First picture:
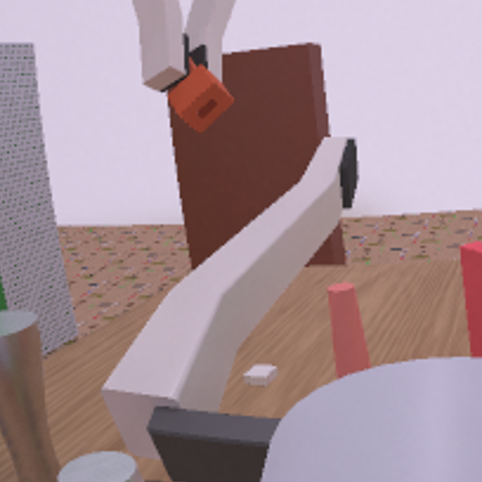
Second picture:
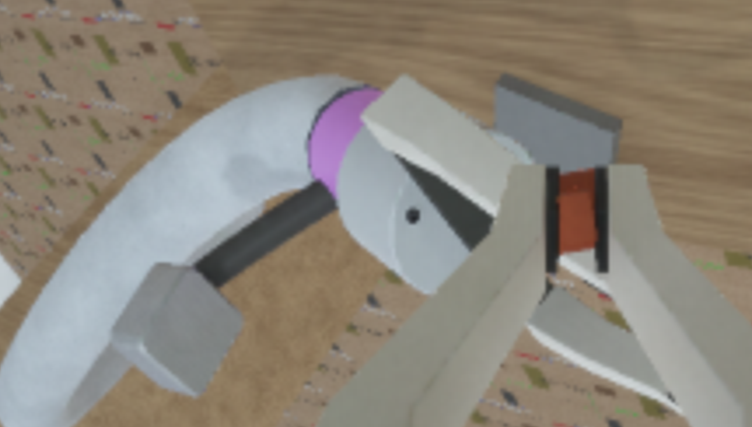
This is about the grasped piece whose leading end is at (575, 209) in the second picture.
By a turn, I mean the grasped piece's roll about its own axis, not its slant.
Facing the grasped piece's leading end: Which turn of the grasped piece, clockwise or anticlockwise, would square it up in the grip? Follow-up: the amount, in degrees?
10° anticlockwise
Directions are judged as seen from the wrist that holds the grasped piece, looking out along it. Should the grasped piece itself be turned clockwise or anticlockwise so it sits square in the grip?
clockwise
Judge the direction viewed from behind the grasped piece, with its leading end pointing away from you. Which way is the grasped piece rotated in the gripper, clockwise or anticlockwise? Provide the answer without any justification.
anticlockwise
